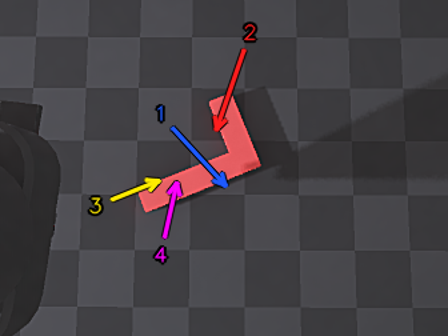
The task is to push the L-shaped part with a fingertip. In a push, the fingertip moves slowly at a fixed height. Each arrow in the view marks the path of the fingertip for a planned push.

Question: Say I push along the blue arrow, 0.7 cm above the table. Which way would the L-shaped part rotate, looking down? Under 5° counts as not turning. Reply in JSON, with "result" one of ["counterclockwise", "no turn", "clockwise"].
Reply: {"result": "counterclockwise"}
